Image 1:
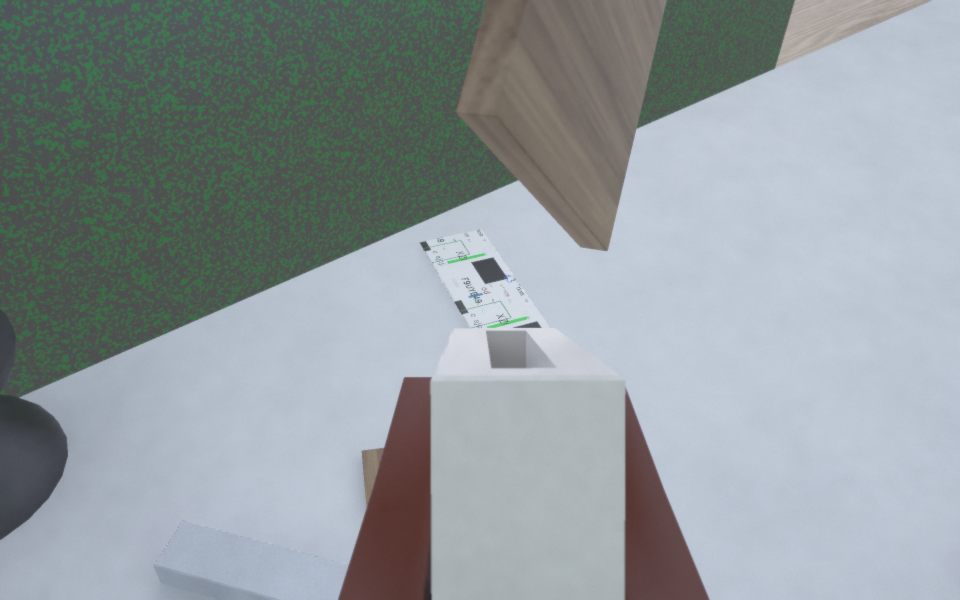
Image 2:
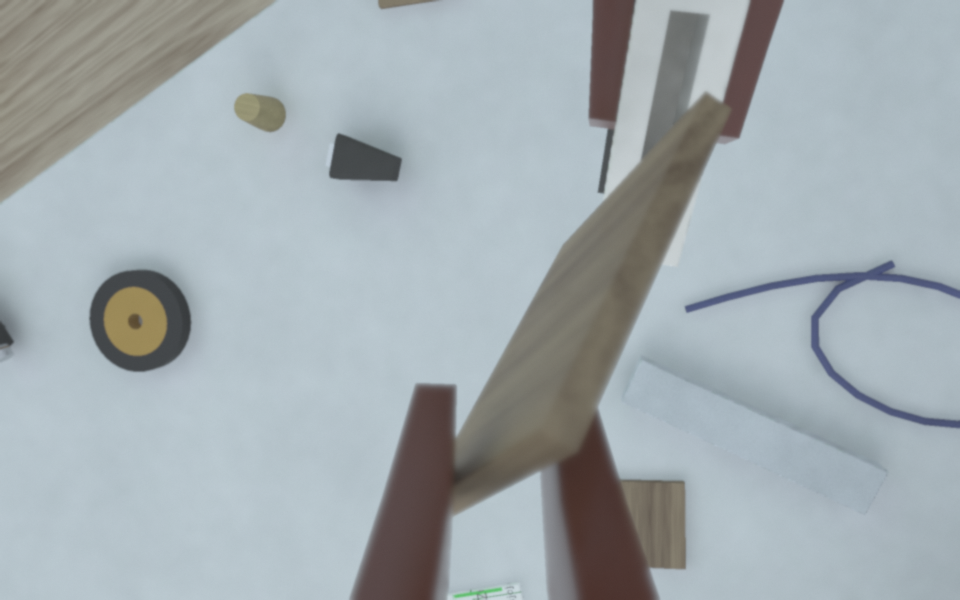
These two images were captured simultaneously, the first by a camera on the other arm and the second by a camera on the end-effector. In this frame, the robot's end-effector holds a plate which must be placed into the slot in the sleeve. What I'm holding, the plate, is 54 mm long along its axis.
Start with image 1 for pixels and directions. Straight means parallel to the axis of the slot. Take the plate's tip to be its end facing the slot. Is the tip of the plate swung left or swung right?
It's swung left.
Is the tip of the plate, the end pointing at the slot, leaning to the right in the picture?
No
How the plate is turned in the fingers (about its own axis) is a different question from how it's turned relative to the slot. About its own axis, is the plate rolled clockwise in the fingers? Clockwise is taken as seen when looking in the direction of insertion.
Yes
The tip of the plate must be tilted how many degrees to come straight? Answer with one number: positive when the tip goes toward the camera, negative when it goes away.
-11°
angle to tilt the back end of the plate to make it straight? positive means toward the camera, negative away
+11°
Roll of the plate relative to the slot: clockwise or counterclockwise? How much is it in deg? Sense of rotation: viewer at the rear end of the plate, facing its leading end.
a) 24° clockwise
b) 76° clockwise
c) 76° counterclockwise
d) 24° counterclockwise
a
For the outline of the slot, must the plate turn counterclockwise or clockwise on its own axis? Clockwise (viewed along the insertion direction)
Counterclockwise
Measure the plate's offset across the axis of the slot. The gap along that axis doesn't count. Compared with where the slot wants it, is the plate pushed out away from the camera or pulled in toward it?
Pulled in
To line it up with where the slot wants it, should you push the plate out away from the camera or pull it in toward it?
Push out
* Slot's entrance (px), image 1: (512, 344)
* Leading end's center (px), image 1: (547, 197)
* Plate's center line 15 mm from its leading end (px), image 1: (577, 77)
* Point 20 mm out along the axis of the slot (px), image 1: (512, 176)
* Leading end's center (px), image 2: (634, 186)
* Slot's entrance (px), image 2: (662, 140)
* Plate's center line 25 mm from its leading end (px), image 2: (573, 305)
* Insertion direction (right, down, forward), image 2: [0.20, -0.69, 0.70]
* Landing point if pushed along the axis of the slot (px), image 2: (641, 126)
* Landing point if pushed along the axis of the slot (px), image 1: (547, 346)
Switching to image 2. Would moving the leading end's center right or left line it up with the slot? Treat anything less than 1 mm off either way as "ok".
Right
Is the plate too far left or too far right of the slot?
left
